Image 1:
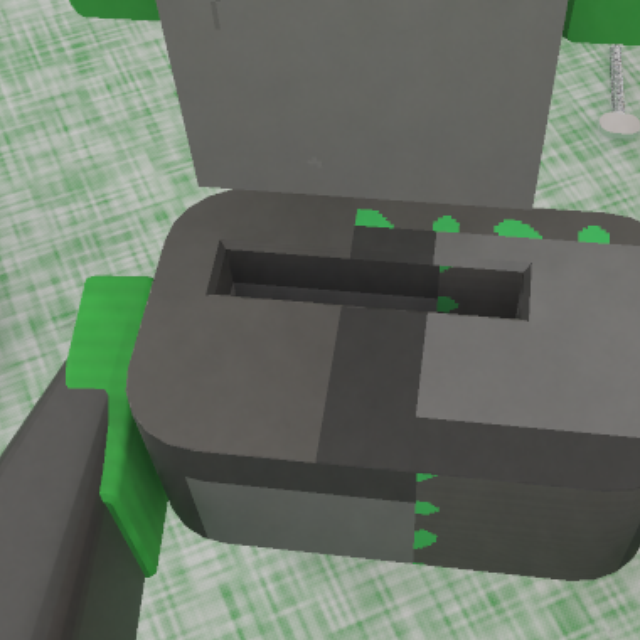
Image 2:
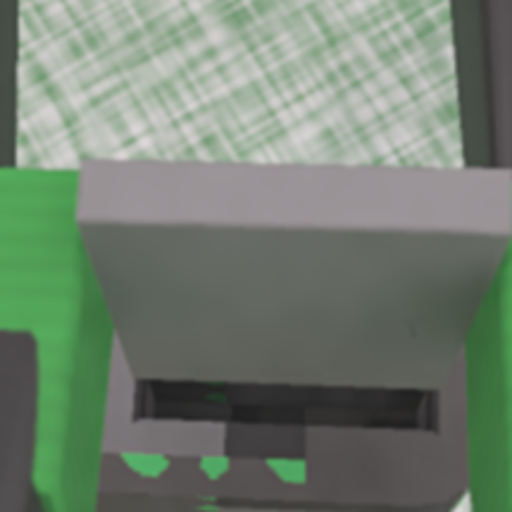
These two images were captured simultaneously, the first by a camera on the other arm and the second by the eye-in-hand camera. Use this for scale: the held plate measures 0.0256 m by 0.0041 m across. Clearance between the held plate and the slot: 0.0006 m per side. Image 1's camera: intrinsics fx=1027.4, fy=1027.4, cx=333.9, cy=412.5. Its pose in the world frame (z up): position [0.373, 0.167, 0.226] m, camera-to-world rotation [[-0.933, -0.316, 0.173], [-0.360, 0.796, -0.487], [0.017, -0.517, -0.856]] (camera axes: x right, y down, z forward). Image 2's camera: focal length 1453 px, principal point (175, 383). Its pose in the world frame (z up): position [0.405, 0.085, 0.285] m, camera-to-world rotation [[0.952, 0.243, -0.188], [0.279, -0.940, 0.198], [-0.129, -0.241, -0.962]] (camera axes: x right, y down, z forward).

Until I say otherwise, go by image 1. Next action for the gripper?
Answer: It's lined up and straight, so push it straight in.
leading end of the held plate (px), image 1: (365, 180)
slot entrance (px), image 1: (368, 279)
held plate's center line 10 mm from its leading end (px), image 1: (362, 77)
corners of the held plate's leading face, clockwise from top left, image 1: (209, 150), (534, 171), (532, 211), (198, 188)
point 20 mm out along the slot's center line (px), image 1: (363, 101)
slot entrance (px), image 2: (285, 395)
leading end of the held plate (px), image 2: (286, 360)
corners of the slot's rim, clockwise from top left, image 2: (142, 363), (433, 373), (432, 429), (138, 417)
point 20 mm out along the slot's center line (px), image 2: (287, 334)
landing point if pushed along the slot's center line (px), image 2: (285, 395)
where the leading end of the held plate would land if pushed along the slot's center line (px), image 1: (368, 279)
